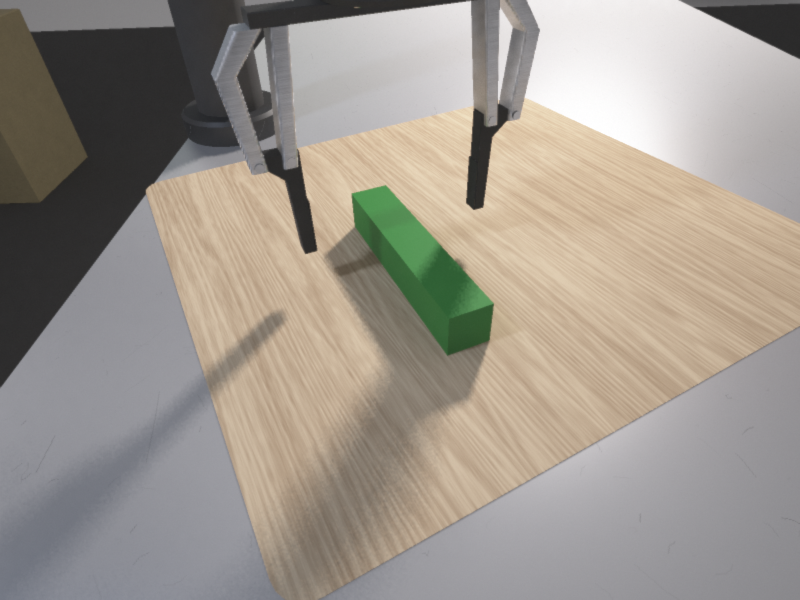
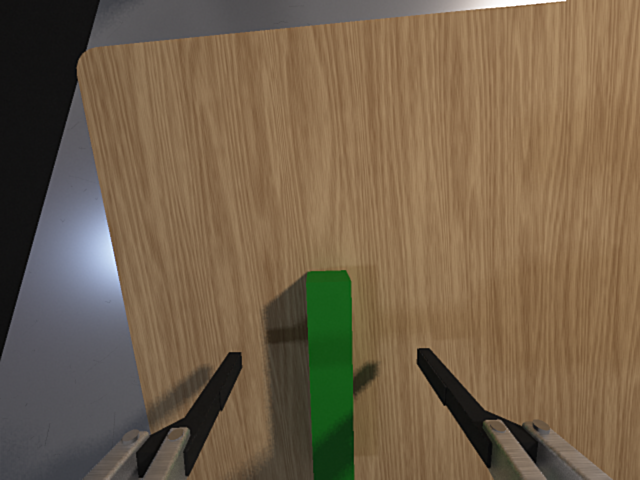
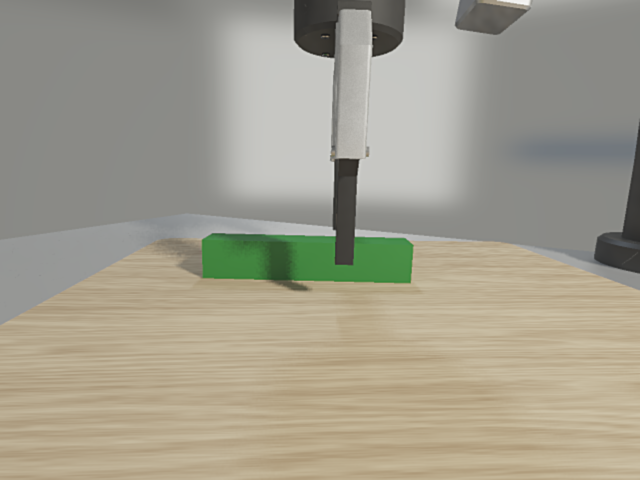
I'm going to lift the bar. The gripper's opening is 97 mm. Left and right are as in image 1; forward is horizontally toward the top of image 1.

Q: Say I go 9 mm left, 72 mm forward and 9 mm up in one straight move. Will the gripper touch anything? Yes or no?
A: No
